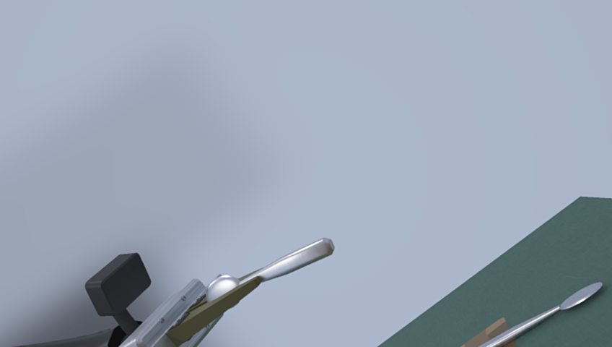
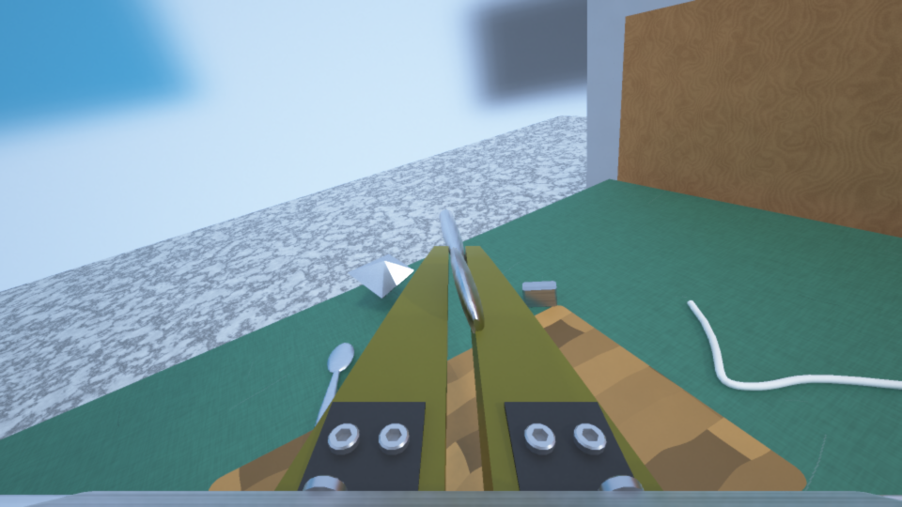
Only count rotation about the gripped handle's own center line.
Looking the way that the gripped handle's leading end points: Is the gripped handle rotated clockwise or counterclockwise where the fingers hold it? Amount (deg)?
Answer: counterclockwise, 18.4 degrees
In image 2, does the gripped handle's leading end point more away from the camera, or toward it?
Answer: away
